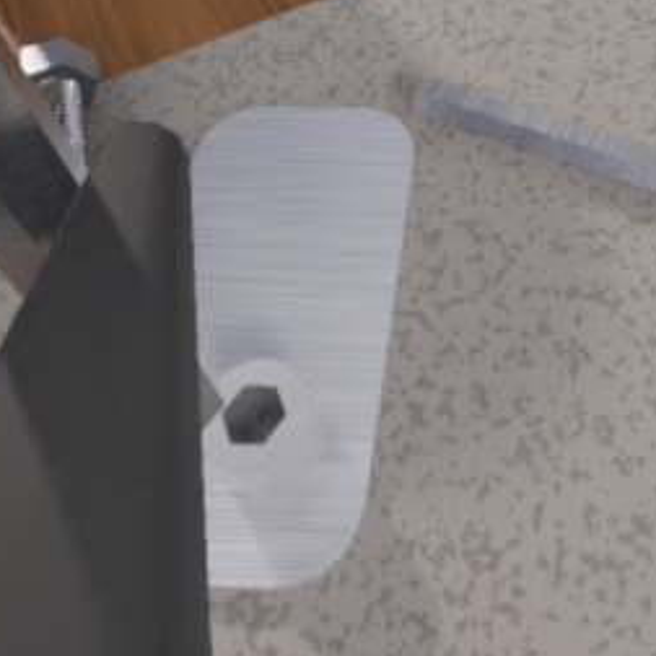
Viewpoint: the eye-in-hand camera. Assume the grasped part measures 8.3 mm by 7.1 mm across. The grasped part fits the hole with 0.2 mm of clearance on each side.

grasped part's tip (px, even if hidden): (186, 404)
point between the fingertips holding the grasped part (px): (62, 134)
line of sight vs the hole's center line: 24.8 degrees
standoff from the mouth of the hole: 26 mm
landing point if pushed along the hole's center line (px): (249, 475)
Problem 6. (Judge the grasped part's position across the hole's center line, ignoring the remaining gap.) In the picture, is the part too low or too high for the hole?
It's too low in the picture.
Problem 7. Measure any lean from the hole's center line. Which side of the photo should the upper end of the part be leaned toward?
The left.
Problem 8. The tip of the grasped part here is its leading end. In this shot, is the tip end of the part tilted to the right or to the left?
It's tilted to the left.
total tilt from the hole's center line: 2.1 degrees
